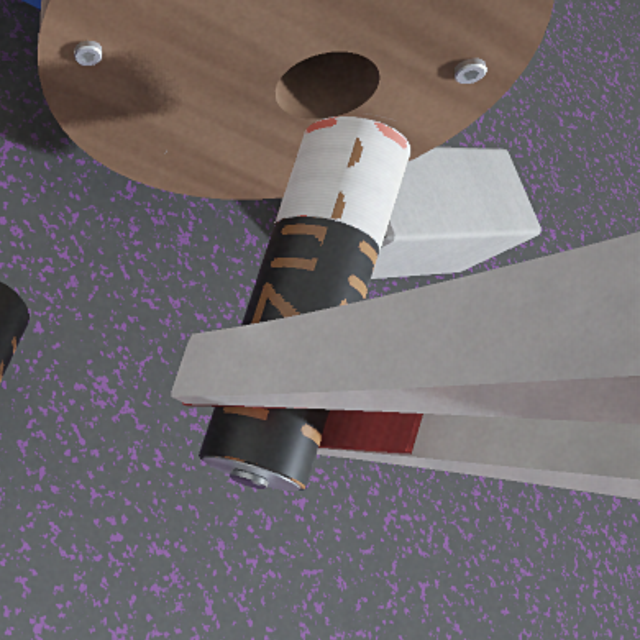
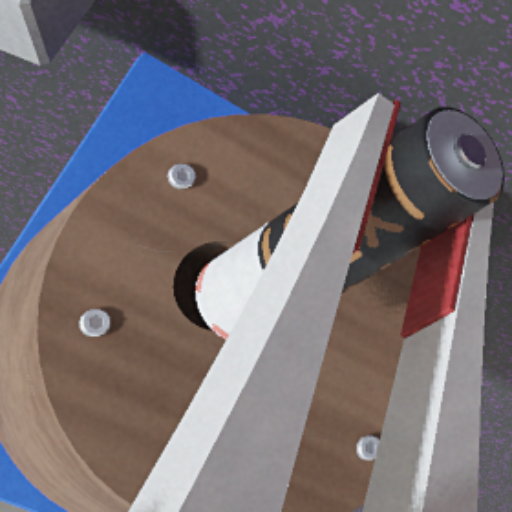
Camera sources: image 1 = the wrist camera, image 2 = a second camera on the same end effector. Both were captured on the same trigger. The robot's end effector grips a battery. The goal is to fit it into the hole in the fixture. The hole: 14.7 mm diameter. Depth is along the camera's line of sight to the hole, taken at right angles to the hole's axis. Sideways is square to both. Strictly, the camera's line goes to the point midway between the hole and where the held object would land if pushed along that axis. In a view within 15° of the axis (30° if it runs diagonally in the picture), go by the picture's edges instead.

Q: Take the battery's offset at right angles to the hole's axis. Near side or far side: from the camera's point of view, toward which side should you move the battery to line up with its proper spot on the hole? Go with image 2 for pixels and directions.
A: Far side
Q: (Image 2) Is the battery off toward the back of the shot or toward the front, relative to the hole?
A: Toward the front
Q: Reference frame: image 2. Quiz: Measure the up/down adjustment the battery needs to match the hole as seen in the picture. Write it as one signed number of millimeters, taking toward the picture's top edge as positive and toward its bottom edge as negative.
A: +3.3 mm
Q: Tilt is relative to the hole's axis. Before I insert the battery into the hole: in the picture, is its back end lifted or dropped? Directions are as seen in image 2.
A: Lifted
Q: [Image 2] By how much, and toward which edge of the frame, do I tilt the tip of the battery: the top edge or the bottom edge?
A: 6.7° toward the top edge
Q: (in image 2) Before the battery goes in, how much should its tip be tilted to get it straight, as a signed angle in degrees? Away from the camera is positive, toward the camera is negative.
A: +19.6°
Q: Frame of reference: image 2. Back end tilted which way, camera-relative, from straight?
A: Away from the camera.
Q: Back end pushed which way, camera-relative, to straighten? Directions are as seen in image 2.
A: Toward the camera.
